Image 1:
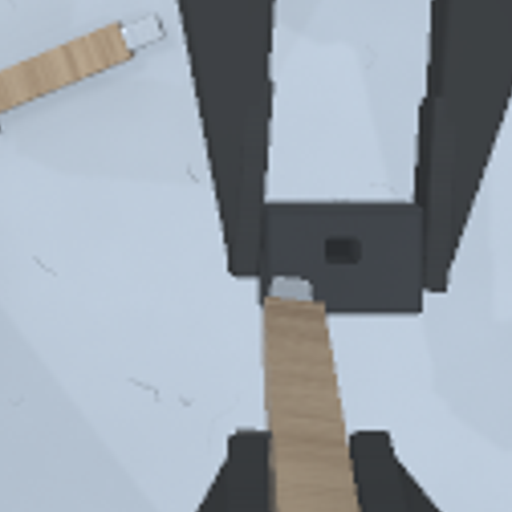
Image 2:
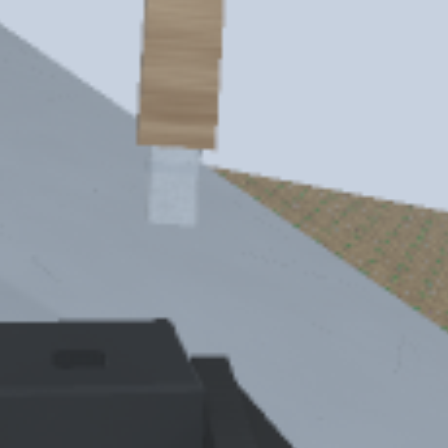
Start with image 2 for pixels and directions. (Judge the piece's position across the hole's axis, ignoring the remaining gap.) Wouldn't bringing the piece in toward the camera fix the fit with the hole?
Yes
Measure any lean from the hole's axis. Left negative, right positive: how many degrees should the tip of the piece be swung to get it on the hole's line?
2°
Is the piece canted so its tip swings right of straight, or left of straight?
Left
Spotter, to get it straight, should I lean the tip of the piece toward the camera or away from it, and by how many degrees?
Away from the camera, 14°
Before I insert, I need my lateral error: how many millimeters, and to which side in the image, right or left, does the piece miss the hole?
10.8 mm, right
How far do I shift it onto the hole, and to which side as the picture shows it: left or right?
10.8 mm to the left
